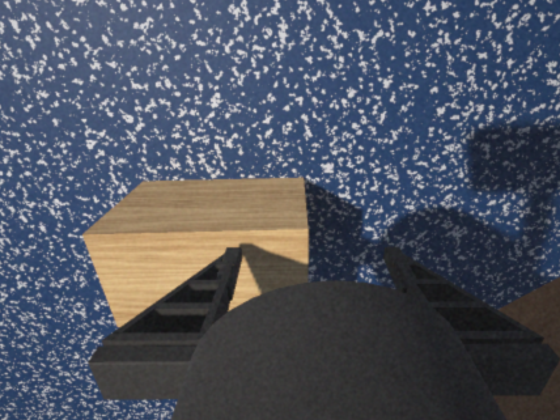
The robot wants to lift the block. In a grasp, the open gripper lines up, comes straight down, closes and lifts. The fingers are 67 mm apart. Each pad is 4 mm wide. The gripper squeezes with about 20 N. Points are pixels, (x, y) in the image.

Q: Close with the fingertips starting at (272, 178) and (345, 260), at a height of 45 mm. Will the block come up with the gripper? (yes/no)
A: no
